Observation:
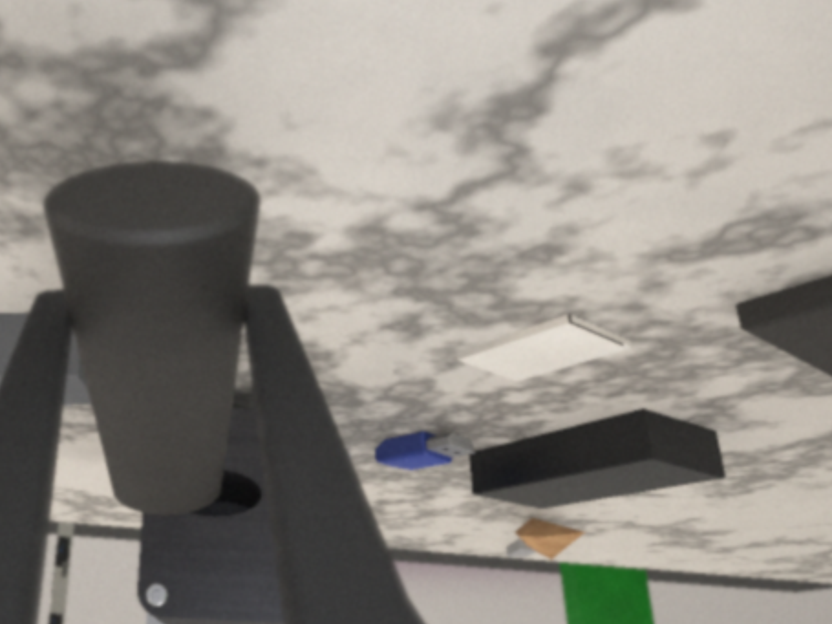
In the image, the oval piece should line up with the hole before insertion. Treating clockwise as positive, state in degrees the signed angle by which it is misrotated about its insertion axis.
-5°
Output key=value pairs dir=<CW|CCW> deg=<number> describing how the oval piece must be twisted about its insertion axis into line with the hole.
dir=CW deg=5
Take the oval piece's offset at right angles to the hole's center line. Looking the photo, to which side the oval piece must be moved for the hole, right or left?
Right
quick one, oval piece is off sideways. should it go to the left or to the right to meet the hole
to the right
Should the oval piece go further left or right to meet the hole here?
right
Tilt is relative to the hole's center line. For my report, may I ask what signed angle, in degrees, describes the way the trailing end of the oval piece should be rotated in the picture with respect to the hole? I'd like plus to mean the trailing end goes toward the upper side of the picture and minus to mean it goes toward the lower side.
-5°
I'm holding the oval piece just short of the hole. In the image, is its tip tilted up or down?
Down
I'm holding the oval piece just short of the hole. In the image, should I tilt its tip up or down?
Up
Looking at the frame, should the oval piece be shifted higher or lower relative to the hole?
Higher
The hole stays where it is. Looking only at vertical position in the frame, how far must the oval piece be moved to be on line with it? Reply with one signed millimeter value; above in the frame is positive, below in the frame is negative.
+7 mm
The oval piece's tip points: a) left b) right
a
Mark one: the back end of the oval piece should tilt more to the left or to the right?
left
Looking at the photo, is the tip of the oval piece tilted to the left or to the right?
To the left.
